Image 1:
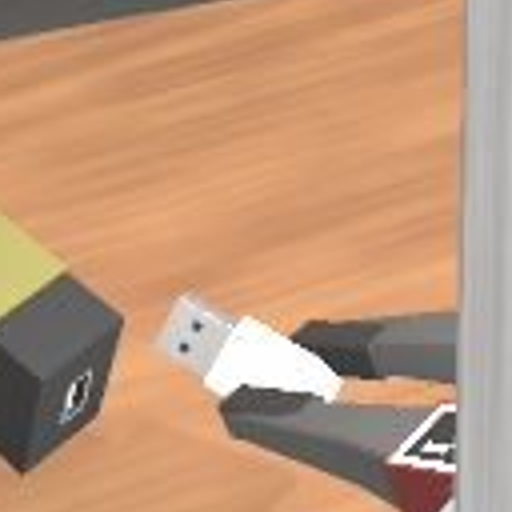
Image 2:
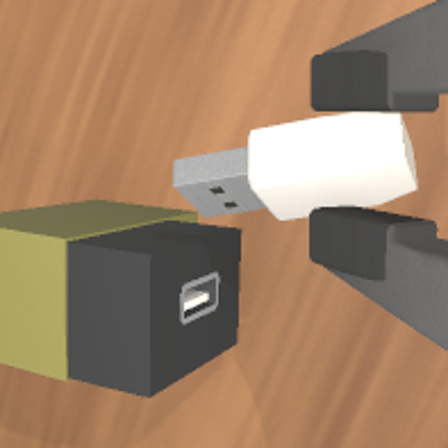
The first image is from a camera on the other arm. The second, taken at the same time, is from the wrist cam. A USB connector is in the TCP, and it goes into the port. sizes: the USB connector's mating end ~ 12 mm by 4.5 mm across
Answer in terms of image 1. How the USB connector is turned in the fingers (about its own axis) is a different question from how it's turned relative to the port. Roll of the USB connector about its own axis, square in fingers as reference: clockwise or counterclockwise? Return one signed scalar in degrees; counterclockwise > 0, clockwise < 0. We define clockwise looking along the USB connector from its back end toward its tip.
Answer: -30

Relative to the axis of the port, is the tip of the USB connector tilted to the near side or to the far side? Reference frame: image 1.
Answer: Near side

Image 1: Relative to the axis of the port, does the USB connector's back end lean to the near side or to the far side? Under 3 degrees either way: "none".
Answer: Far side

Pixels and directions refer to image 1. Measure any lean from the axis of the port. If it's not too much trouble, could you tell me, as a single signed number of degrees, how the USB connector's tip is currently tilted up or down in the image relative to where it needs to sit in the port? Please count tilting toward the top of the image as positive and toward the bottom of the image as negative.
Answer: -8°

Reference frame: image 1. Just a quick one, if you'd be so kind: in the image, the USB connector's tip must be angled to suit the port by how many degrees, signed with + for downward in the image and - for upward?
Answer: -8°

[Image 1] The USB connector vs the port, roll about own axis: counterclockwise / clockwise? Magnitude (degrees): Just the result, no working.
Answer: Clockwise, 28 degrees
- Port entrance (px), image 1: (76, 396)
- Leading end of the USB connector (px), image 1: (168, 318)
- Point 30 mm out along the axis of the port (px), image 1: (192, 496)
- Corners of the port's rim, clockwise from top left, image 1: (72, 385), (89, 372), (80, 407), (64, 420)
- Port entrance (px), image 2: (200, 297)
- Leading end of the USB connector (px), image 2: (189, 190)
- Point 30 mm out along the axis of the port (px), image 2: (371, 321)
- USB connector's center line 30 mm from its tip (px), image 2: (384, 156)
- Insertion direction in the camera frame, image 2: [-0.97, -0.06, 0.24]
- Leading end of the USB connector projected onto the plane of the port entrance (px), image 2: (168, 187)
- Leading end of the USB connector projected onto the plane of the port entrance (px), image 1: (154, 307)
